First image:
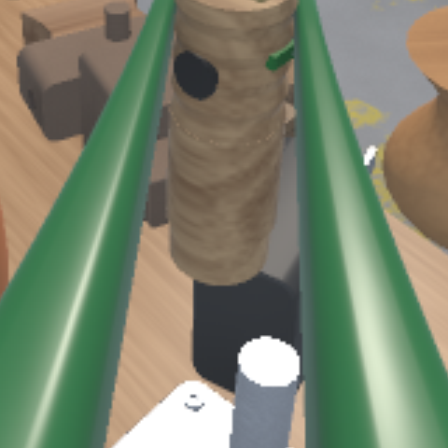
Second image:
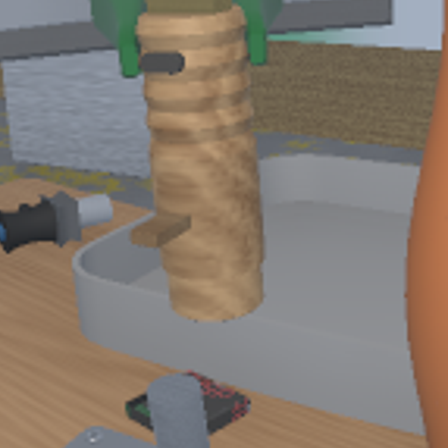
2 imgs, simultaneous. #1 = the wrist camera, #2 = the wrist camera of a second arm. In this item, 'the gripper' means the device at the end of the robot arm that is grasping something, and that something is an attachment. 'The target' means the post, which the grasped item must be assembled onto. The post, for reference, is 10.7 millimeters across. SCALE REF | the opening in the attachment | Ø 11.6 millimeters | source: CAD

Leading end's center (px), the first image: [218, 248]
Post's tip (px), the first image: [269, 361]
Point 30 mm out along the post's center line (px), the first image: [288, 223]
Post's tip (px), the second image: [173, 388]
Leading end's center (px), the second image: [217, 300]
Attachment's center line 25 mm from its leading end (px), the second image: [204, 169]
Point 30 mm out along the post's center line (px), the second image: [150, 253]
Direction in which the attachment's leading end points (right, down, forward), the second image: [0.08, 0.96, 0.27]
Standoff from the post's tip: 20.5 mm
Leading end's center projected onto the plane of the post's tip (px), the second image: [229, 392]
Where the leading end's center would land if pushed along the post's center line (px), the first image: [209, 339]
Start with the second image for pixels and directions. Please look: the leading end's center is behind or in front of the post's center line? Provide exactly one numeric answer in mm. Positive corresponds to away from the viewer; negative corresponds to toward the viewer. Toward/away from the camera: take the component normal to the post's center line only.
-4.0
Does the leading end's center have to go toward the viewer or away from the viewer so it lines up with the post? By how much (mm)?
4.0 mm away
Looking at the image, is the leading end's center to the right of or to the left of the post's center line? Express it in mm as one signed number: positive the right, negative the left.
10.7
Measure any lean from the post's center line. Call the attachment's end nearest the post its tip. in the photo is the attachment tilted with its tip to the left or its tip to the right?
left
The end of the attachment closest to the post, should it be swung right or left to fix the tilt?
It should be swung right.
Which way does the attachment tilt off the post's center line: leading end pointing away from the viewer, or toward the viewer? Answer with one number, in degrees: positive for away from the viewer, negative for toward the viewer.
-4
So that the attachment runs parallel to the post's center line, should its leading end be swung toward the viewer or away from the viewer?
Away
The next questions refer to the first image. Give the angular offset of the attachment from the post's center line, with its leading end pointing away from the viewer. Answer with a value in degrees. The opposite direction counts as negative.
4
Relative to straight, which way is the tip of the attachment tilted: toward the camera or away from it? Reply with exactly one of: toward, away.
away
